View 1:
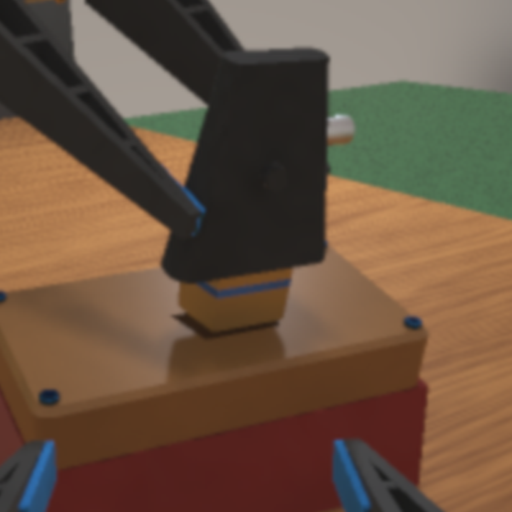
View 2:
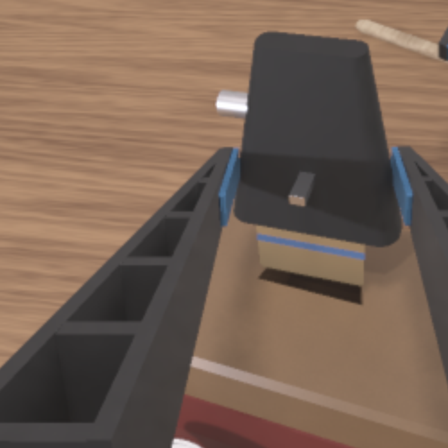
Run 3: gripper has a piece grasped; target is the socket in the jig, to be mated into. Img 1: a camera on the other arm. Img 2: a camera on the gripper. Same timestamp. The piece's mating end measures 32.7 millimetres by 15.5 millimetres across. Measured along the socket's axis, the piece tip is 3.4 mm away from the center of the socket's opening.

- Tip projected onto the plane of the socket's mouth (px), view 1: (235, 322)
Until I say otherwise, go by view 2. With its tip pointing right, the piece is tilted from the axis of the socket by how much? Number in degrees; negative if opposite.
0.8
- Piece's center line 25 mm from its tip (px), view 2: (315, 199)
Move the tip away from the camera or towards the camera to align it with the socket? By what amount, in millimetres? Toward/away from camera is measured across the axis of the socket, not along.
2 mm towards
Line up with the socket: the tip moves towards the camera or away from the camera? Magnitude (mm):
2 mm towards
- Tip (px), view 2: (317, 258)
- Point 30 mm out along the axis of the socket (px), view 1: (239, 228)
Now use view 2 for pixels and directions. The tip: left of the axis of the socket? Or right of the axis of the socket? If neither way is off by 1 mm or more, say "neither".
neither
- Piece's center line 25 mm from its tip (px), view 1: (248, 238)
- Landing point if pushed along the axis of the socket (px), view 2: (317, 265)
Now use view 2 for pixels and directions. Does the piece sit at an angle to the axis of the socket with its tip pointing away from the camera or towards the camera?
Towards
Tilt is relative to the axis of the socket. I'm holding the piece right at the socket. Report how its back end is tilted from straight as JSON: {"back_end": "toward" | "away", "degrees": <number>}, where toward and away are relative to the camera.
{"back_end": "away", "degrees": 4.2}
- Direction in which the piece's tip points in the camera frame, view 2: [0.03, 0.80, 0.59]
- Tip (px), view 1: (236, 312)
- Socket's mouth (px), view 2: (316, 271)
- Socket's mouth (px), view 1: (231, 319)
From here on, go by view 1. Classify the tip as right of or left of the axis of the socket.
Right
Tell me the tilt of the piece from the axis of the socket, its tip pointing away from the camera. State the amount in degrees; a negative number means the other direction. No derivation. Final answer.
2.4
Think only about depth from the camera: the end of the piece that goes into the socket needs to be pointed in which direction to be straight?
Toward the camera
